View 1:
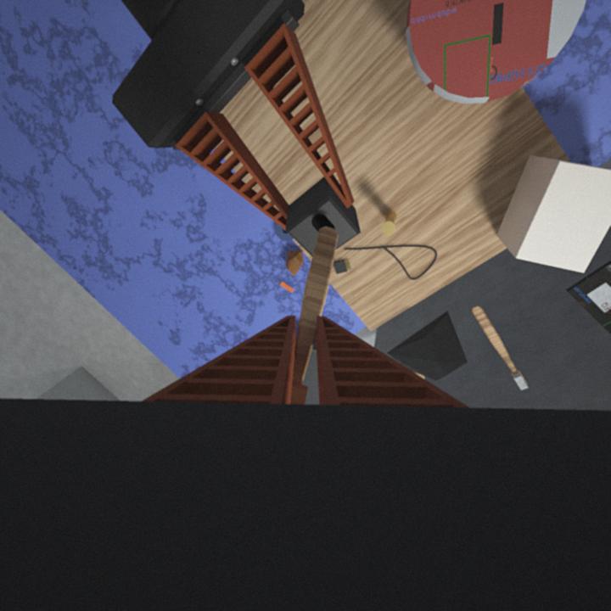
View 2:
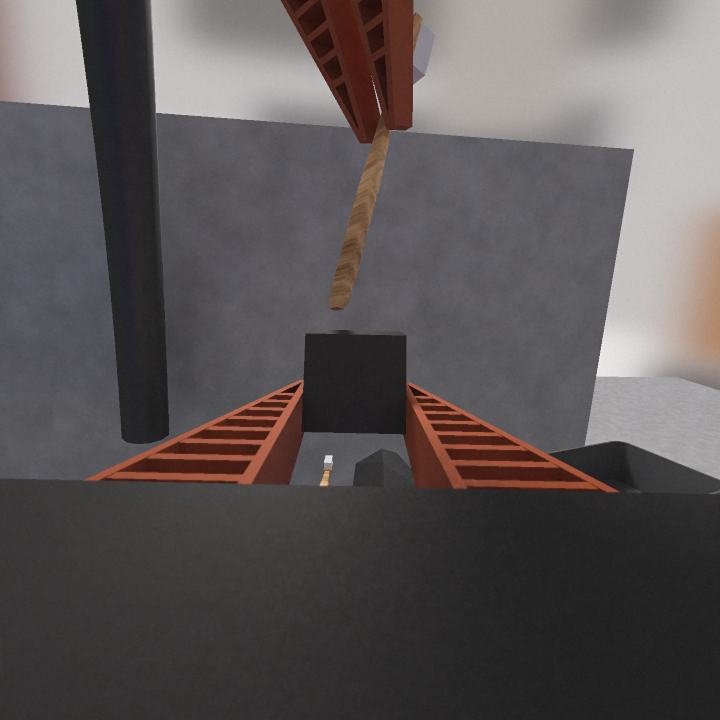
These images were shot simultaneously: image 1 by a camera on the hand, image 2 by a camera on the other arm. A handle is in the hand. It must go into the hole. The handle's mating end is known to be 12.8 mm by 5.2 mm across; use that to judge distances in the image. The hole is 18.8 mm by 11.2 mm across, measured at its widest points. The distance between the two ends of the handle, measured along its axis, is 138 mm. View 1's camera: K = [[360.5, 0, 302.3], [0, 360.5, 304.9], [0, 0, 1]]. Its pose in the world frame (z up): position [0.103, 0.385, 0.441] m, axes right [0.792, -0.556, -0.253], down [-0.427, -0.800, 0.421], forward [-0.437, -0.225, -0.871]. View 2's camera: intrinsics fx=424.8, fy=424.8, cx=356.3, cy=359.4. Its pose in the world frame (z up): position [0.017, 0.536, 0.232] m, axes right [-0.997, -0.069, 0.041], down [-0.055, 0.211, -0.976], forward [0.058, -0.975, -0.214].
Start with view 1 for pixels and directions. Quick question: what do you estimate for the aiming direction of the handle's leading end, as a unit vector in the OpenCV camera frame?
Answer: [0.18, -0.74, 0.64]
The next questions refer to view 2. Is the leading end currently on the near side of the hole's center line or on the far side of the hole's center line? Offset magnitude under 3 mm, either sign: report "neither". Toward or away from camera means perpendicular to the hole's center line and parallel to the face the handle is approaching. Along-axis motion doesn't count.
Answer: neither
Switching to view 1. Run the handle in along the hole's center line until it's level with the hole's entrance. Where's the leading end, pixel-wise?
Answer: (328, 221)
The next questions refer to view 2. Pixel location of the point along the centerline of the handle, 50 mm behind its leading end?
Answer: (365, 198)
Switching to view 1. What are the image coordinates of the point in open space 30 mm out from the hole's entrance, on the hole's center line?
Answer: (324, 249)
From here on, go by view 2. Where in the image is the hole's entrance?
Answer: (347, 336)
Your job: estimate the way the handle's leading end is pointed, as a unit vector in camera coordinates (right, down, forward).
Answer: [-0.24, 0.96, -0.13]
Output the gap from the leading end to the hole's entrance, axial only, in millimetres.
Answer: 11 mm
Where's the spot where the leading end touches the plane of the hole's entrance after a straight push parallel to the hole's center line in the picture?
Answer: (335, 335)
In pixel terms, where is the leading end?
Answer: (336, 308)
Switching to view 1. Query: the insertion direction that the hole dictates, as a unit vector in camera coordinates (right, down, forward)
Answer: [0.01, -0.65, 0.76]
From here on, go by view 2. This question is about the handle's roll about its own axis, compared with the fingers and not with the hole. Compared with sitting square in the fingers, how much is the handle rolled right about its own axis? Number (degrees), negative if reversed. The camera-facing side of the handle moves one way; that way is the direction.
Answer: -15
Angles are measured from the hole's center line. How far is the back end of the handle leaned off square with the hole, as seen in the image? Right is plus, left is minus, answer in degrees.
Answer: 13°
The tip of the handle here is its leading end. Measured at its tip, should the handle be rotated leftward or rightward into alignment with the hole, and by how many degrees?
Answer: Rightward, 13°
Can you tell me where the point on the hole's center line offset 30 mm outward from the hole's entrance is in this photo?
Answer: (349, 265)
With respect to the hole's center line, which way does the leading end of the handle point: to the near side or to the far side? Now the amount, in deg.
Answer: Far side, 1 degree
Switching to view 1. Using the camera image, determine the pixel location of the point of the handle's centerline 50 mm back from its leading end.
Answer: (317, 284)
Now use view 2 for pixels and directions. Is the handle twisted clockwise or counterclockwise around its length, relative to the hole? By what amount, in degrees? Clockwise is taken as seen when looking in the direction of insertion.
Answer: Counterclockwise, 33 degrees
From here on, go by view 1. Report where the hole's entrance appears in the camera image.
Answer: (323, 225)
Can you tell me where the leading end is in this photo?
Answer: (329, 229)
